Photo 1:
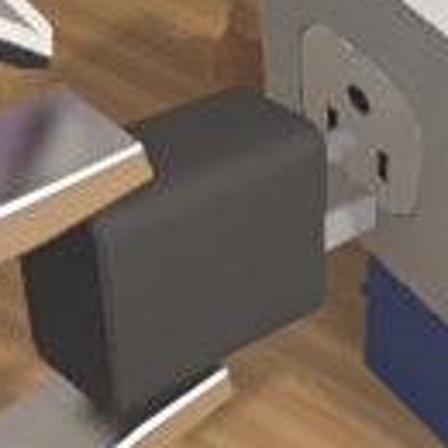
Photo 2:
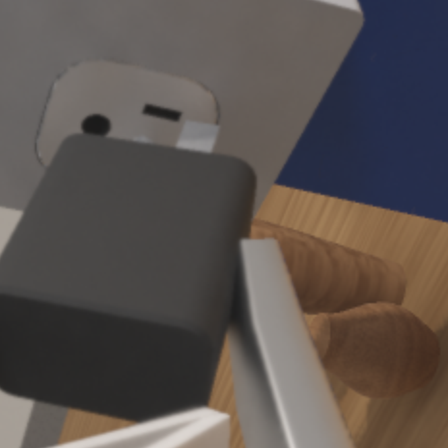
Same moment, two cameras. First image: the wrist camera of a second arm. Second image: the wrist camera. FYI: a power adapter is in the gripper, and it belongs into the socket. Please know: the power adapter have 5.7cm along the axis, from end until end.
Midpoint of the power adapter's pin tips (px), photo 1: (348, 168)
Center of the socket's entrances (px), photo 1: (358, 123)
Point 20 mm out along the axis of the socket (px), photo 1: (263, 187)
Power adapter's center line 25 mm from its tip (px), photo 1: (235, 218)
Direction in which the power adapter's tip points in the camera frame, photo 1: [0.74, -0.38, 0.56]
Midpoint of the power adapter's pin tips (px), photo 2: (174, 149)
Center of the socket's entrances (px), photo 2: (125, 133)
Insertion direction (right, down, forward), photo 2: [-0.01, -0.75, 0.66]
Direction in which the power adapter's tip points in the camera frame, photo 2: [0.27, -0.67, 0.69]
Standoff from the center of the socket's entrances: 2.3 mm
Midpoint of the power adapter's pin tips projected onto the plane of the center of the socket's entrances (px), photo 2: (173, 142)
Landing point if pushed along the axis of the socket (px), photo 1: (358, 161)
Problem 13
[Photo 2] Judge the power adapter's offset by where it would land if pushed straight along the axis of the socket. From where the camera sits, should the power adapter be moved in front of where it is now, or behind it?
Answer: in front
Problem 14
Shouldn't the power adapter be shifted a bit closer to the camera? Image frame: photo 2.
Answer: Yes
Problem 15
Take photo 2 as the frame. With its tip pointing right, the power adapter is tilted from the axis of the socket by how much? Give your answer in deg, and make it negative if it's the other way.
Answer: 15
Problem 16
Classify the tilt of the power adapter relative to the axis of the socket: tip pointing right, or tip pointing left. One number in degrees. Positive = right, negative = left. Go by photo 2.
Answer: 15
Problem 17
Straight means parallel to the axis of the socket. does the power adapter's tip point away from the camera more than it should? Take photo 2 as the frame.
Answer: yes
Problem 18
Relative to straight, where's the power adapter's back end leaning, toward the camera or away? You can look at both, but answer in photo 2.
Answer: It's leaning toward the camera.
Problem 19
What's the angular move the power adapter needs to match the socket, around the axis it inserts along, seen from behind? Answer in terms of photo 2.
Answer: 17 degrees clockwise
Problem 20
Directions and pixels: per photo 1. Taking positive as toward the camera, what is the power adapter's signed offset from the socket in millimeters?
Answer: -7.9 mm
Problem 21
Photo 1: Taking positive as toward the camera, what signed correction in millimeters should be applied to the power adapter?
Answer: +7.9 mm
